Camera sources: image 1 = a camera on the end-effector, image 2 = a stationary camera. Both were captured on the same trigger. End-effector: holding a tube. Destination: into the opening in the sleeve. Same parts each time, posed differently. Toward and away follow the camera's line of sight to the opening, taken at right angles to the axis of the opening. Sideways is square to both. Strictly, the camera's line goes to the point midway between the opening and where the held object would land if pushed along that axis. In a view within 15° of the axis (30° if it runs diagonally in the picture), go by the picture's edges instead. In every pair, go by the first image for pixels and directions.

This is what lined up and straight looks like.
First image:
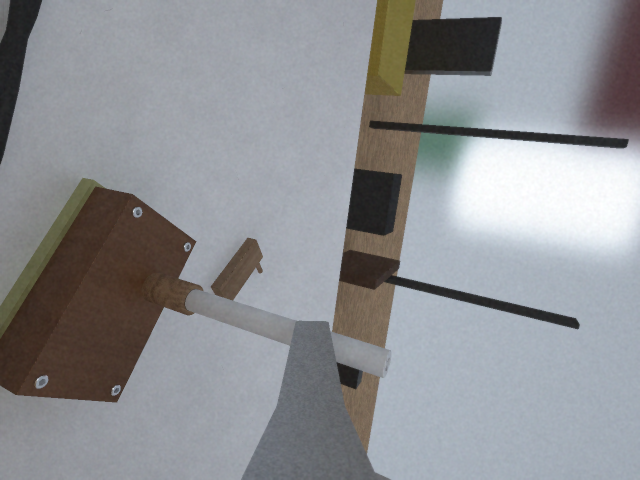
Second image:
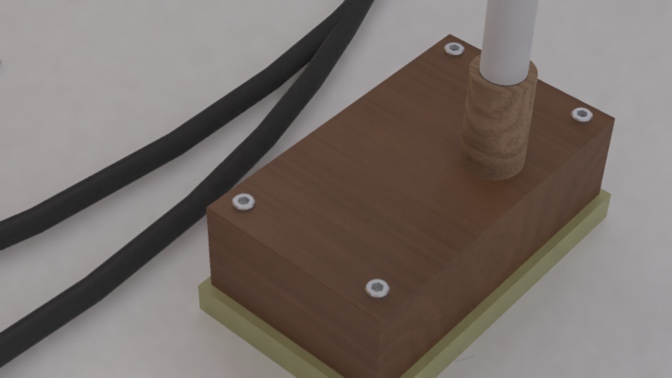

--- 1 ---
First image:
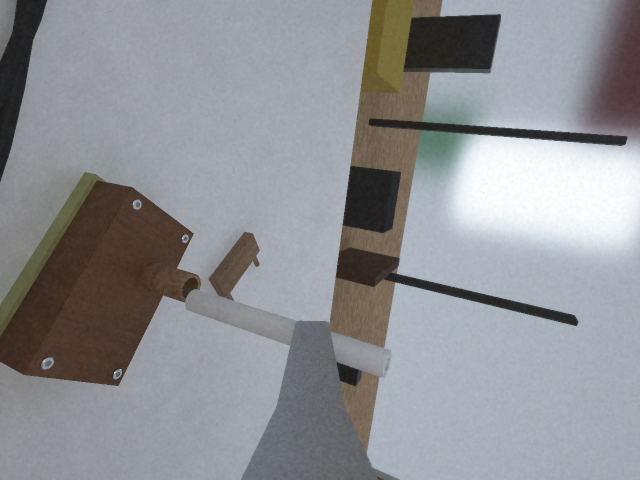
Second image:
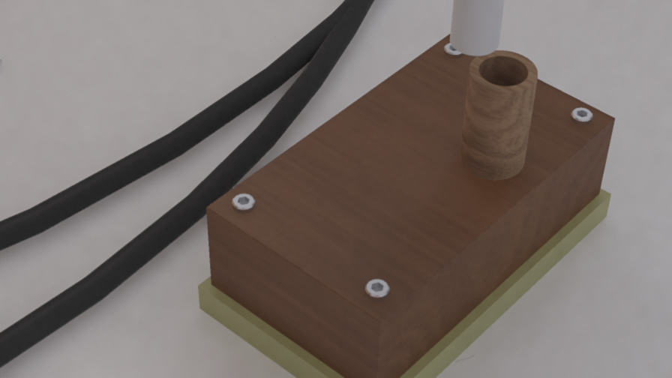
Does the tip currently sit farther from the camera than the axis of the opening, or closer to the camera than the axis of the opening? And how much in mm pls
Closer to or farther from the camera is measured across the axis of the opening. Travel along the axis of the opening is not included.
Closer, 5.0 mm

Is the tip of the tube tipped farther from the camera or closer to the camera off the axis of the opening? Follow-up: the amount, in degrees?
0°

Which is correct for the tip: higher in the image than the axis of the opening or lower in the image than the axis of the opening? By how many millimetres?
Lower, 4.6 mm

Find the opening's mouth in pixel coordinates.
[190, 288]

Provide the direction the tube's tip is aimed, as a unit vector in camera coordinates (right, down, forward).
[-0.90, -0.19, 0.39]

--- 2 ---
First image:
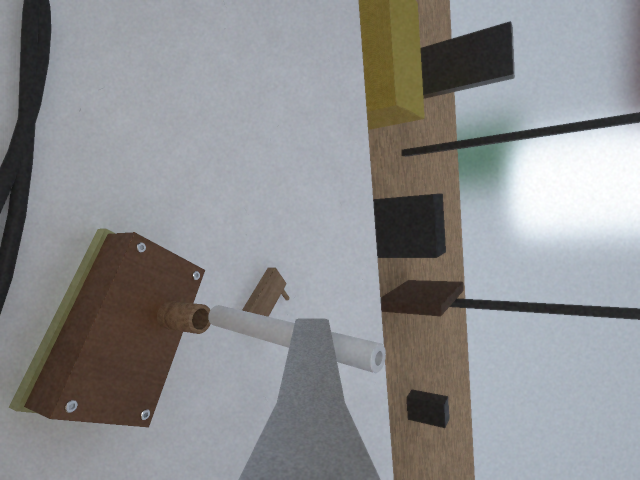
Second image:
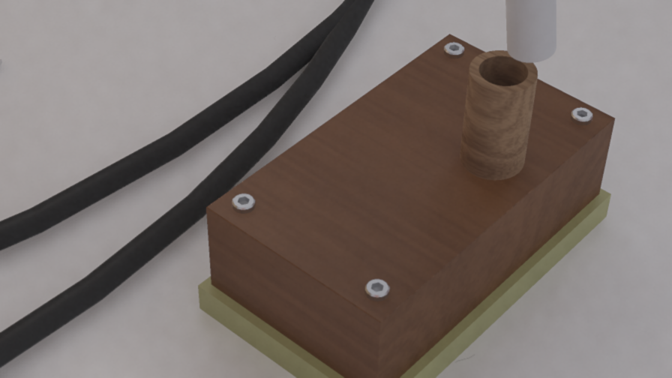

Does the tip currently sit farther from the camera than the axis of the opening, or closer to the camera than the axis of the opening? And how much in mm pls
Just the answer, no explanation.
Farther, 4.3 mm

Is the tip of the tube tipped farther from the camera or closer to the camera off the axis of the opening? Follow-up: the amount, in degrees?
Farther, 6°

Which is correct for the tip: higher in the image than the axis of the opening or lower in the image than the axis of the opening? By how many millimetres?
Higher, 2.6 mm

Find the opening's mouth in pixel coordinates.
[200, 319]

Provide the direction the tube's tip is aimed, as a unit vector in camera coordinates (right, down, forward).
[-0.78, -0.04, 0.63]

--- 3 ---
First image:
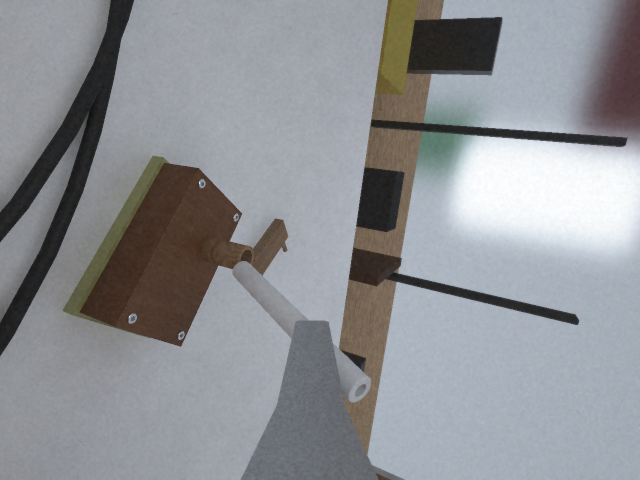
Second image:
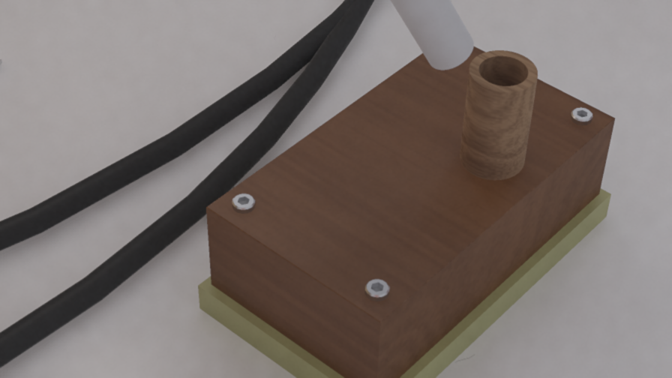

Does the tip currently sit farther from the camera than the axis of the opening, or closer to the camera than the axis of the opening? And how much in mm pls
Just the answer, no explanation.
Closer, 9.5 mm

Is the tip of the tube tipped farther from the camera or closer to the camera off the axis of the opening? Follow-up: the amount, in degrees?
Farther, 23°

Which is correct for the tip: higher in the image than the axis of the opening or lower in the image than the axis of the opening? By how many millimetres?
Lower, 6.0 mm

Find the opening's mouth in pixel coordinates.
[246, 259]

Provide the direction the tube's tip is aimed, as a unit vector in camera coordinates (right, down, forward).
[-0.58, -0.39, 0.72]

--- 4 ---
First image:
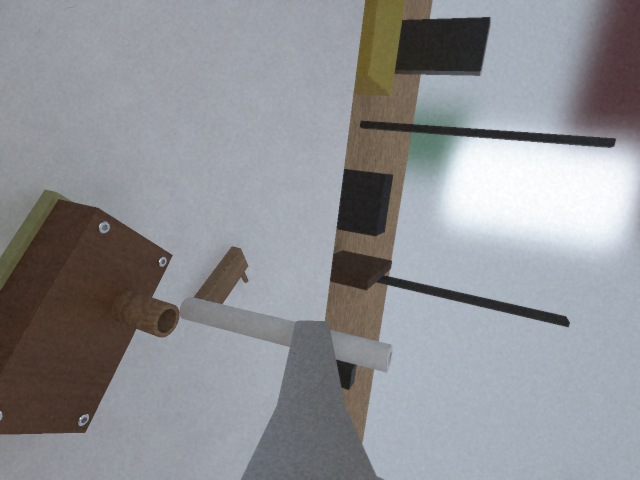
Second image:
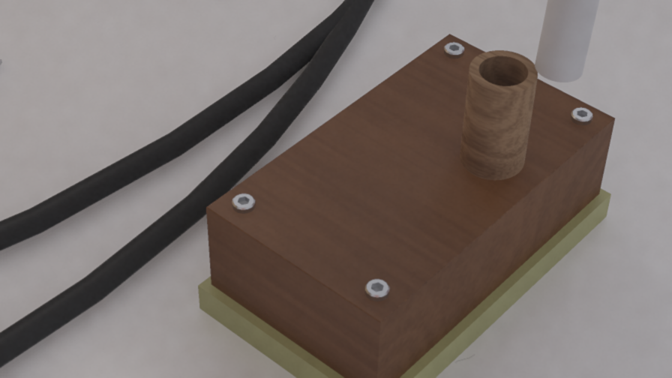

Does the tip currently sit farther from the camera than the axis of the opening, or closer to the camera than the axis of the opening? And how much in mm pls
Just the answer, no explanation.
Farther, 8.4 mm

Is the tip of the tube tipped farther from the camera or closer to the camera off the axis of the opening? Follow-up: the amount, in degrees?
Closer, 1°

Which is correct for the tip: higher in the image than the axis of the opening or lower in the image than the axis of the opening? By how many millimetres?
Higher, 7.6 mm

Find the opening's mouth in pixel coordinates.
[167, 320]

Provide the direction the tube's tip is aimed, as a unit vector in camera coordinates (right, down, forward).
[-0.93, -0.14, 0.34]
